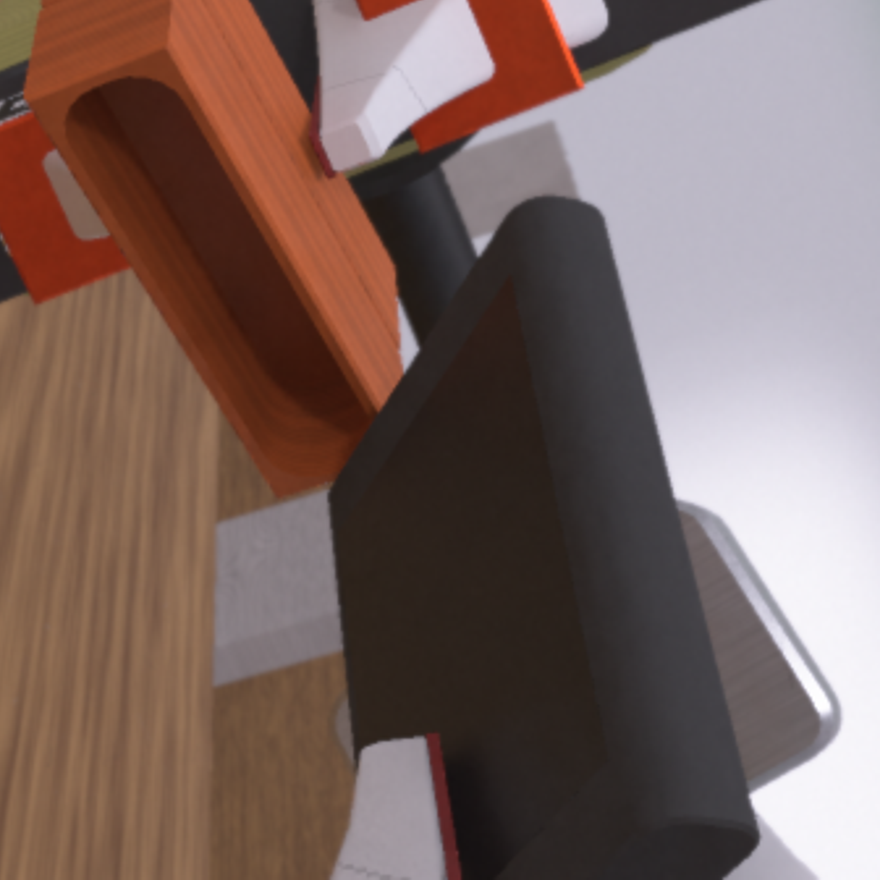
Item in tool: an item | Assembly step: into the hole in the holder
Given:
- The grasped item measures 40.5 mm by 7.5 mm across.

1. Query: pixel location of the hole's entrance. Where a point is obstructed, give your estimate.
(227, 290)
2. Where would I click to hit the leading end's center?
(455, 367)
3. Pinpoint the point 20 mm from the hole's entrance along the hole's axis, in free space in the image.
(222, 470)
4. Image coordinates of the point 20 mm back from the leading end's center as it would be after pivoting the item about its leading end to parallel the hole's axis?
(478, 561)
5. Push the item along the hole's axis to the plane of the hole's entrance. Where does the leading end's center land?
(450, 328)
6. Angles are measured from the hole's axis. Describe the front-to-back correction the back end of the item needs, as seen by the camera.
Leaning toward the camera
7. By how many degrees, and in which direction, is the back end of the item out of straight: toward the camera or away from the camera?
11°, away from the camera
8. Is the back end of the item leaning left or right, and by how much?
Right, 3°
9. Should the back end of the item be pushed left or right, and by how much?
Left, 3°
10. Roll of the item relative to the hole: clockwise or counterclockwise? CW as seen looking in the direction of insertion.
Clockwise
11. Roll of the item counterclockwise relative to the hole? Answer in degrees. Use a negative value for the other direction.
-44
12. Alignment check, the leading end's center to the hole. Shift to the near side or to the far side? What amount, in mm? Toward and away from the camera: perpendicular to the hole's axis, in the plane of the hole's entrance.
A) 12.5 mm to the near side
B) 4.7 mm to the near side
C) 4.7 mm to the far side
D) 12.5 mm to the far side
B
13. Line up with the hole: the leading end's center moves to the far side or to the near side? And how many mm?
4.7 mm to the near side
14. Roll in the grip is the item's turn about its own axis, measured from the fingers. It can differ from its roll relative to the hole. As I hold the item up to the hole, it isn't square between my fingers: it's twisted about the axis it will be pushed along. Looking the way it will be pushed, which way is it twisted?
Clockwise
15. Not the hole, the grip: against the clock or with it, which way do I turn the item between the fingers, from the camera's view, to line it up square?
against
